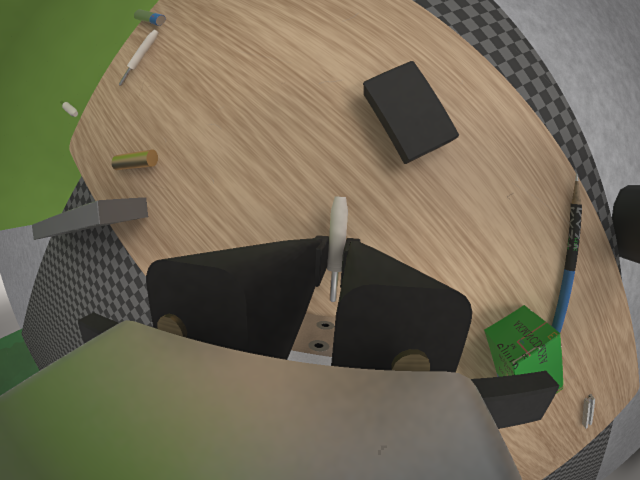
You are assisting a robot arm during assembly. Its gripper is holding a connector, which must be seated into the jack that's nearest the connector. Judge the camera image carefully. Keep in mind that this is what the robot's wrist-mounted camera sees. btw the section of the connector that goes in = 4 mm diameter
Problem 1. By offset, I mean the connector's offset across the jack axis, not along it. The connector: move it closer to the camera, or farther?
Farther

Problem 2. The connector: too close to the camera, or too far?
Too close

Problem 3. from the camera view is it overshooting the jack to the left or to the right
to the right

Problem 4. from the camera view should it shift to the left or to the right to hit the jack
to the left

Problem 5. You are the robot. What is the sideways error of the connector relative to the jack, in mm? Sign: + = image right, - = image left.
+2.7 mm

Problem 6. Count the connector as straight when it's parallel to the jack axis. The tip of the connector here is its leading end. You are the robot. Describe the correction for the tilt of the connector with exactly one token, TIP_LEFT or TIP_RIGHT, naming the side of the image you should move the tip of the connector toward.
TIP_LEFT

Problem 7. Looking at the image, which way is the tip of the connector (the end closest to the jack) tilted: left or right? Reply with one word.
right
